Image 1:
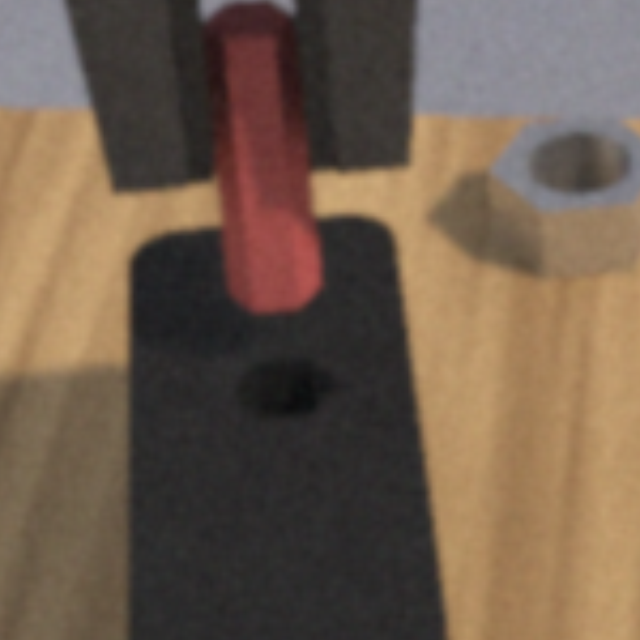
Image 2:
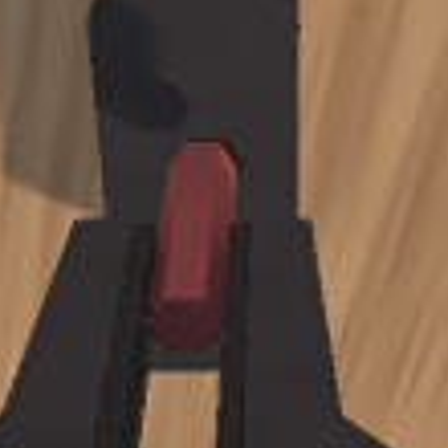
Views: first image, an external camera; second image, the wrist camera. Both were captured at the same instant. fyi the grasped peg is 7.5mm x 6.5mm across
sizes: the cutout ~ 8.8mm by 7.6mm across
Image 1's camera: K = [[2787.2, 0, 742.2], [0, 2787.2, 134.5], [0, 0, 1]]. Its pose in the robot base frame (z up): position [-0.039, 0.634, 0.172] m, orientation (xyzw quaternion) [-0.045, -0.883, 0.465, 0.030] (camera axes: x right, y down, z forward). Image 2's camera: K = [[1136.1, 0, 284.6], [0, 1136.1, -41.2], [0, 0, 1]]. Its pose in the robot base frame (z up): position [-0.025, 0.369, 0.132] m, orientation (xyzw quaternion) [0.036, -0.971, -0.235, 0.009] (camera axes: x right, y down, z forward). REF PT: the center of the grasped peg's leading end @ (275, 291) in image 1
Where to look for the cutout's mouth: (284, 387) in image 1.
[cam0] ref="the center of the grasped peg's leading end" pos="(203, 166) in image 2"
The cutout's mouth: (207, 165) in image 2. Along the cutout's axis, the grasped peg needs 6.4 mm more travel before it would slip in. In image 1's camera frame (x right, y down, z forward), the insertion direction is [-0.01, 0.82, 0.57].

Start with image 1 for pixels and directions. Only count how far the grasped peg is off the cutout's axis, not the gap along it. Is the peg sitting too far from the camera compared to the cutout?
Yes
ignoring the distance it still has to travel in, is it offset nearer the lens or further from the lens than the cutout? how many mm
further from the lens, 4.8 mm
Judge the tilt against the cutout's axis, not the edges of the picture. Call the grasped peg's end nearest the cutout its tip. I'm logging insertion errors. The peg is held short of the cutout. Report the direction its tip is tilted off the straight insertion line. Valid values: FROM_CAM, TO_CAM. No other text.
TO_CAM
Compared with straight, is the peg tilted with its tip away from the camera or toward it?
It's tilted with its tip toward the camera.
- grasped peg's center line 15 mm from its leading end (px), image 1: (260, 135)
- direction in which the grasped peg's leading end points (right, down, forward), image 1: [0.00, 0.86, 0.51]
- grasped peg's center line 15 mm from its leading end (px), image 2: (193, 251)
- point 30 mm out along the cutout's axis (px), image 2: (188, 362)
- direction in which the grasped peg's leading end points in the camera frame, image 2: [0.00, -0.39, 0.92]
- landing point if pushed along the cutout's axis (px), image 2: (206, 132)
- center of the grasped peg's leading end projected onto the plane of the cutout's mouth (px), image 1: (282, 351)
